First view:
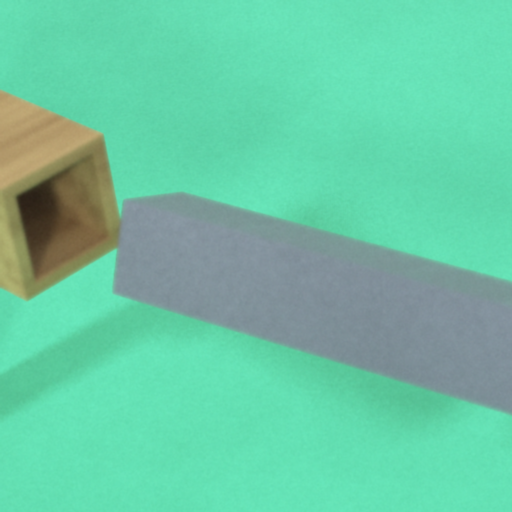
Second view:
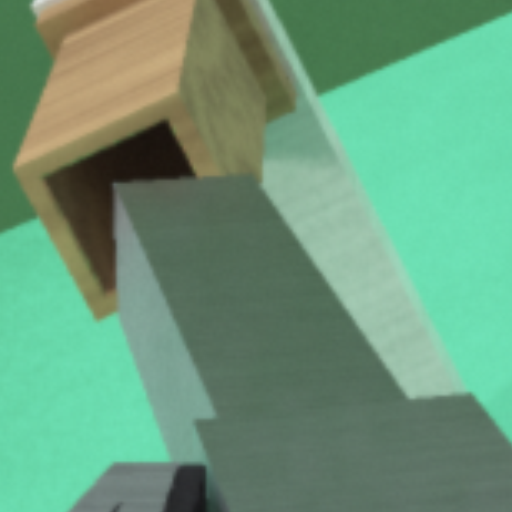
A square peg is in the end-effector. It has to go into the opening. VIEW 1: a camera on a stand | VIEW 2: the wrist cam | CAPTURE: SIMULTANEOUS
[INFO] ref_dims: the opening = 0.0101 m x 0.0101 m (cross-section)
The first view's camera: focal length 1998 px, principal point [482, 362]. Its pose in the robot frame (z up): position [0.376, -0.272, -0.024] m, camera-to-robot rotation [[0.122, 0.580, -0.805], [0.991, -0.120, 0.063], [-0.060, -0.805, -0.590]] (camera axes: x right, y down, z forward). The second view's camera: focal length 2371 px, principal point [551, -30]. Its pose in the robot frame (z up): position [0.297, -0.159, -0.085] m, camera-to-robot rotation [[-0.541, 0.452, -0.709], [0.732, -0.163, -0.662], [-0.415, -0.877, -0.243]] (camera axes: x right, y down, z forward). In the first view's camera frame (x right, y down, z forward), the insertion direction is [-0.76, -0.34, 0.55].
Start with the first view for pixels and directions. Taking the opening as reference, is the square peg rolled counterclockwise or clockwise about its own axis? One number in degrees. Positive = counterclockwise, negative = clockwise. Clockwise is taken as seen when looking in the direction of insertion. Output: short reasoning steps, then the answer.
Across its tip, its midline runs from [139, 287] to [150, 194]
Matched to the opening, that would run from [152, 280] to [137, 200]
So it's rolled about 25° clockwise
=> -25
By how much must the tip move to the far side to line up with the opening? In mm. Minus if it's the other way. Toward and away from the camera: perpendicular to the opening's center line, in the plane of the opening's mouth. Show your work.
The first view: tip at [145, 241], opening at [65, 217]
The second view: tip at [184, 244], opening at [136, 207]
Let g be the gap along the axis, d the offset away from the first view's camera, and s the offset downward in the first view
s ≈ -1.3 mm
In the first view it looks 8.2 mm out along the axis: 0.7 g + 0.72 d = 8.2
In the second view it looks 3.9 mm across the axis (right is positive): 0.99 d - 0.13 s = 3.9
Solving: g = 7.8 mm, d = 3.8 mm
=> -3.8
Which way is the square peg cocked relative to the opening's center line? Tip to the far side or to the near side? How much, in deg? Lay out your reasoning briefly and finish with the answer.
If it were straight, the square peg would be seen about 47° from end-on
It's seen about 55° from end-on
Its back end leans 55 - 47 = 8° to the far side, so its tip points to the near side
=> Near side, 8°
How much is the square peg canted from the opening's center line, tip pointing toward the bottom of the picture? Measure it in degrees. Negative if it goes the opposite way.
7
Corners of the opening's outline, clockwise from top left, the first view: [17, 196], [94, 154], [110, 237], [36, 280]
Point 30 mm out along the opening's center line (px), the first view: [271, 314]
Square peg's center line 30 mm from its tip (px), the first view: [397, 313]
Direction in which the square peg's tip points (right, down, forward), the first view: [-0.87, -0.26, 0.42]
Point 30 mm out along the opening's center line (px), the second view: [102, 363]
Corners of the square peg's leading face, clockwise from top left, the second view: [113, 182], [251, 172], [254, 304], [117, 316]
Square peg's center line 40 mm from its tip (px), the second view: [280, 431]
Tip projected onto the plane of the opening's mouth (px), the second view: [190, 208]
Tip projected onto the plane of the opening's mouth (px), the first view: [94, 217]
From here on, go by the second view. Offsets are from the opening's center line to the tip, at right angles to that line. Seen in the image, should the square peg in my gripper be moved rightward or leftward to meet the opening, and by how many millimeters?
Leftward, 3.9 mm
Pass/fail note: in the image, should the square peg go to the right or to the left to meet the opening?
To the left
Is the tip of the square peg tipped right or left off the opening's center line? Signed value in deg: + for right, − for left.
-9
